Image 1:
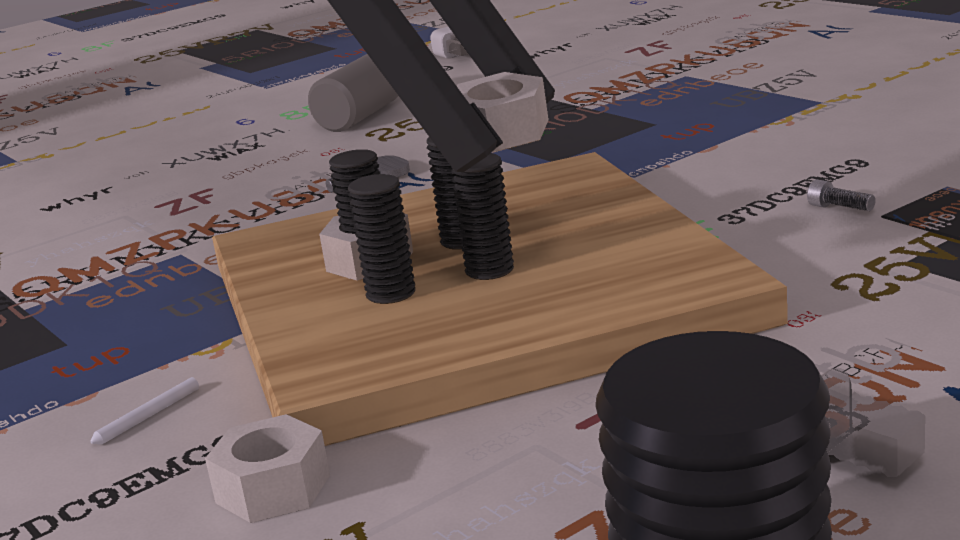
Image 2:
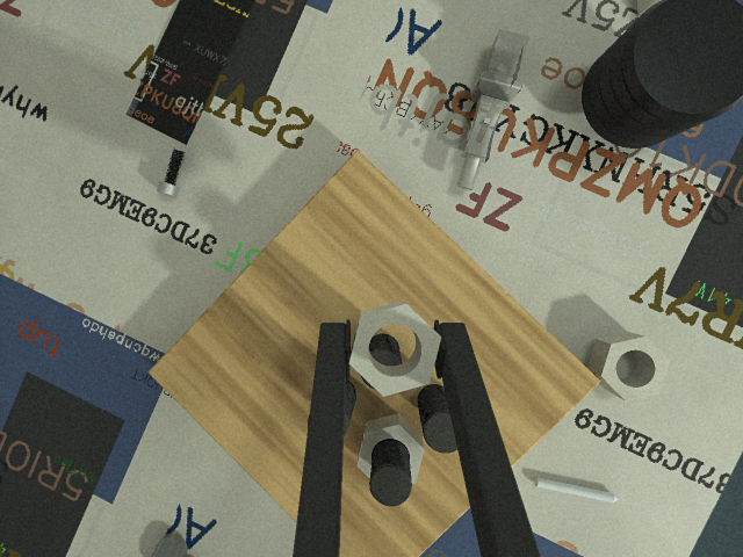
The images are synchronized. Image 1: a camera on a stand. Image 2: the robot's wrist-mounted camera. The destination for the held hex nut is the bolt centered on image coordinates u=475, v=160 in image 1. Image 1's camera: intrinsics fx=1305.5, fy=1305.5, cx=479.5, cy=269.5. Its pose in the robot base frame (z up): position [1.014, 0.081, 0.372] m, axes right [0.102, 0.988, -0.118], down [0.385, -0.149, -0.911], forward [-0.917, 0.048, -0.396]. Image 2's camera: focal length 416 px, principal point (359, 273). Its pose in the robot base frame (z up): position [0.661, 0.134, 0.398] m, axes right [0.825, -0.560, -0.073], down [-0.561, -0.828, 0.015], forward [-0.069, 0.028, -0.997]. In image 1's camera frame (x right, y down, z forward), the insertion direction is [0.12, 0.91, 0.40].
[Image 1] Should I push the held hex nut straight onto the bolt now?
No. Swing the held hex nut's back end 2.1° right and 3.6° to the far side, pivoting on its leading end. Move the held hex nut 8.7 mm left and 9.4 mm to the far side. Then push it straight on.
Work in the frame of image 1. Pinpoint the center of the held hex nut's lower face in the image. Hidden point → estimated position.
(501, 133)
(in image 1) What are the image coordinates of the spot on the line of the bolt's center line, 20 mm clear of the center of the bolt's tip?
(467, 97)
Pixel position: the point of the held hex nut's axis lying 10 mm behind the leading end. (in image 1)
(496, 101)
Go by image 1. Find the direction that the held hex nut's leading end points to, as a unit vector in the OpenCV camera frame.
[0.15, 0.88, 0.45]
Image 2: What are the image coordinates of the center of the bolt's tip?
(381, 370)
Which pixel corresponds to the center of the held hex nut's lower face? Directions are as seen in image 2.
(391, 342)
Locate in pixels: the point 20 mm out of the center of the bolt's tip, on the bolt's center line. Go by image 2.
(379, 385)
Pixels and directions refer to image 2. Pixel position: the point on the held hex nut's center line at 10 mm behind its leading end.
(394, 348)
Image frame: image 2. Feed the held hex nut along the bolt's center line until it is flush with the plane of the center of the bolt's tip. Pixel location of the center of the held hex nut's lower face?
(391, 337)
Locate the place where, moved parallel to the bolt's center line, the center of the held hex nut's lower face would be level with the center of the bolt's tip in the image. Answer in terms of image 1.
(505, 166)
